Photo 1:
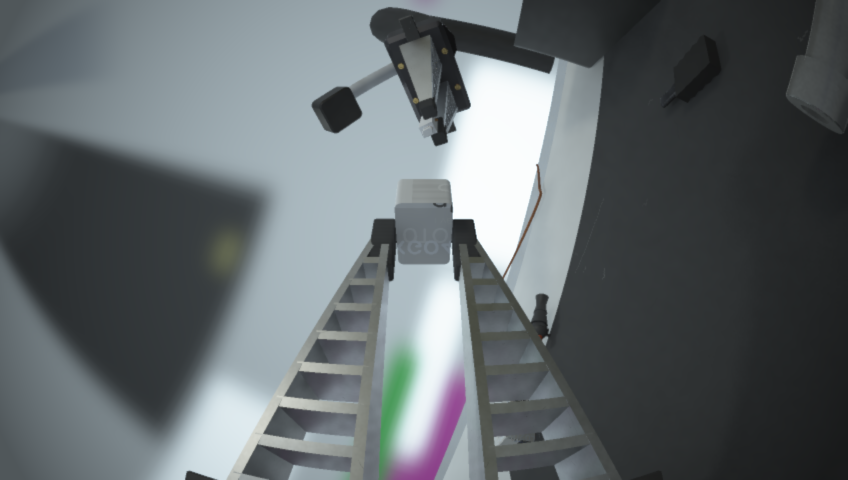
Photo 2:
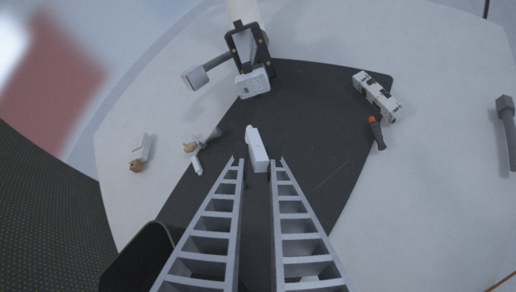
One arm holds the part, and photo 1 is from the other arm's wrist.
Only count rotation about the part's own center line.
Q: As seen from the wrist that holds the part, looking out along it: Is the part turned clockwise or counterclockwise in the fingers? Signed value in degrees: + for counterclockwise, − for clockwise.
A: -7
